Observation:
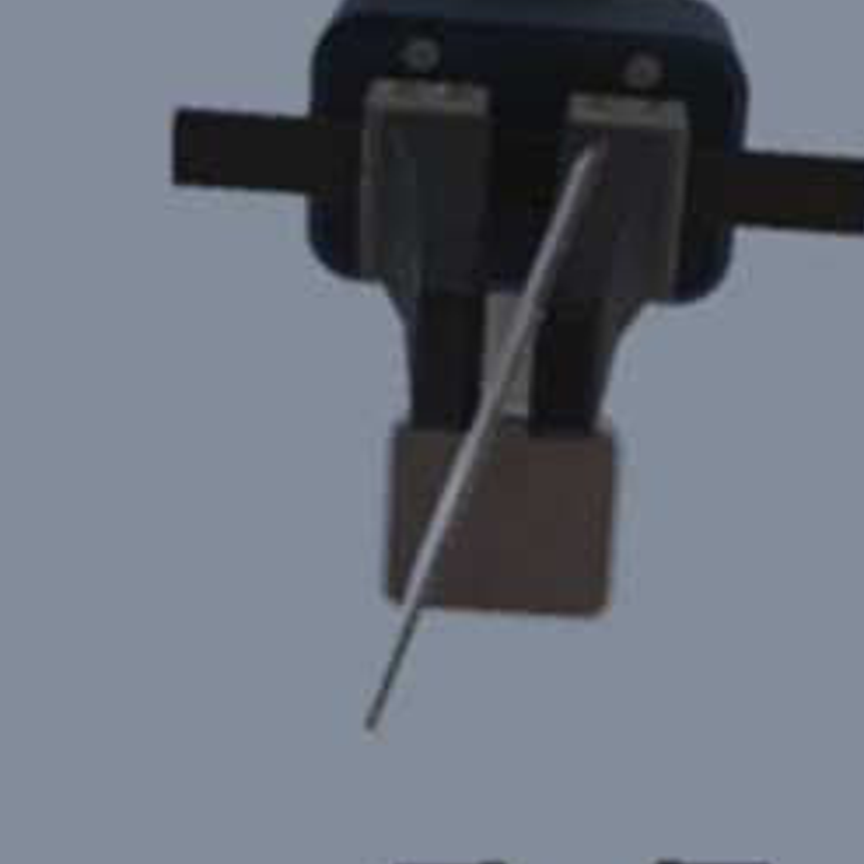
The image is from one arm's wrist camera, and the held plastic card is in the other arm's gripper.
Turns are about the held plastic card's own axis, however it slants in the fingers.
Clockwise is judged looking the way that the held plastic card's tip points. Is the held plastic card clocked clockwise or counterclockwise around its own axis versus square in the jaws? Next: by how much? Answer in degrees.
counterclockwise, 18°
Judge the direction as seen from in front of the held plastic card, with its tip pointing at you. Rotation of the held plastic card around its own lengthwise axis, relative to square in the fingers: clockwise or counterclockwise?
clockwise
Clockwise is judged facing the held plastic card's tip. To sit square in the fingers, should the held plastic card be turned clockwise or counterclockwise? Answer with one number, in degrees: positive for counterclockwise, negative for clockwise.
18
